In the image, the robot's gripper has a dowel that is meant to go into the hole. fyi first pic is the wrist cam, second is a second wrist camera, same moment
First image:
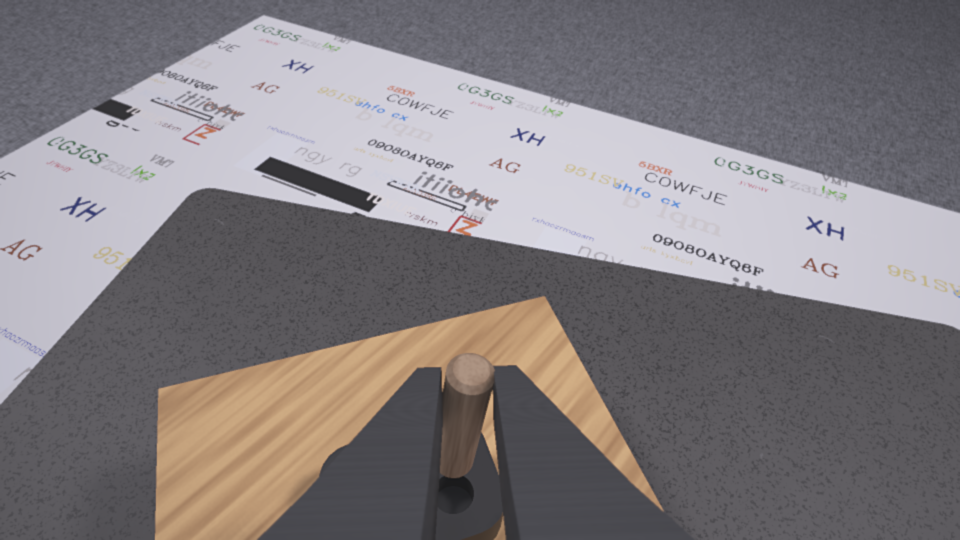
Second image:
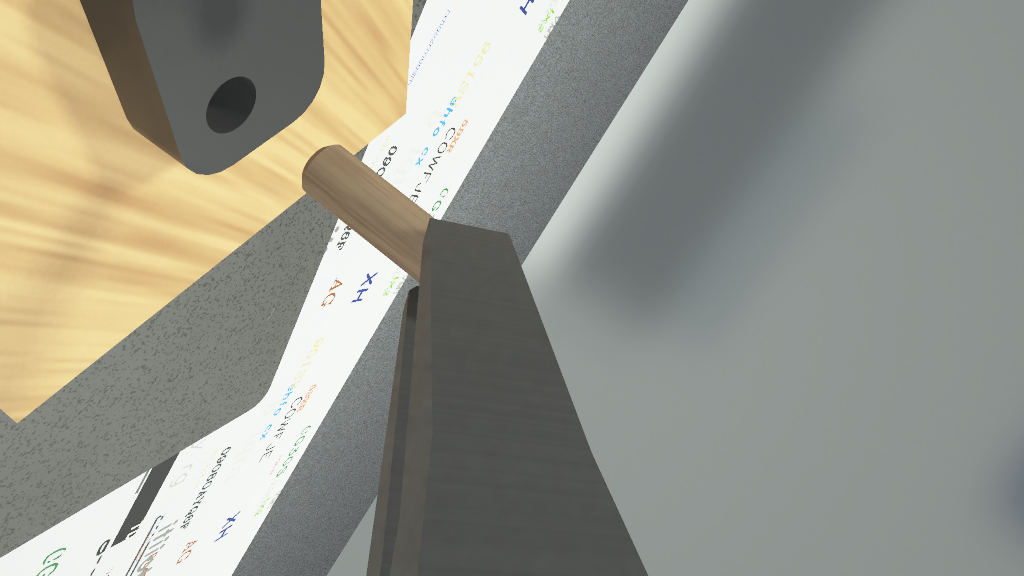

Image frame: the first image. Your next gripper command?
Swing the dowel's back end 5° left, pivoting on its tip. Shift the dowel 0.6 mm right. Then slide it straight in.
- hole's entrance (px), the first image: (453, 493)
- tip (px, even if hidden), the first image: (452, 460)
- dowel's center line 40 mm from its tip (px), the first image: (469, 378)
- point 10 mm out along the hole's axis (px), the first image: (454, 478)
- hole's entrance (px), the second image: (231, 105)
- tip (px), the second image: (317, 164)
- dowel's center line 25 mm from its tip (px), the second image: (419, 244)
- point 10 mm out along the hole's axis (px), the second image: (270, 132)
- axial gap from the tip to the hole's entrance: 22.3 mm
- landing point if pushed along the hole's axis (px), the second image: (230, 103)
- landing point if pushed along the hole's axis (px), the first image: (451, 494)
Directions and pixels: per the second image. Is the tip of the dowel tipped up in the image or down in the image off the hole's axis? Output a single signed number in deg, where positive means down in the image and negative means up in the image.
-3
